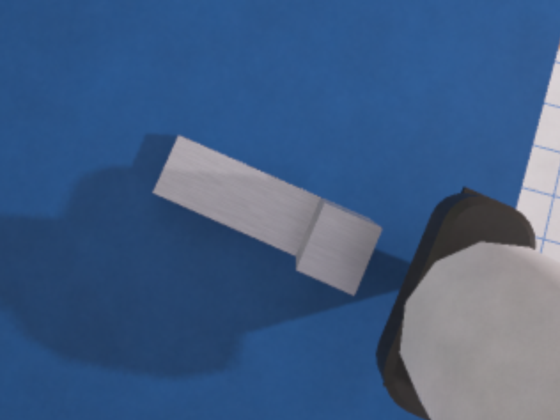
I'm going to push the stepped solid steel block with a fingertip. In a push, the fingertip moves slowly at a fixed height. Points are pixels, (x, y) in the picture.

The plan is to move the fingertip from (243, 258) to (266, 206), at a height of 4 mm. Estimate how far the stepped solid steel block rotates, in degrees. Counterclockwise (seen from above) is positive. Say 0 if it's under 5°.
-33
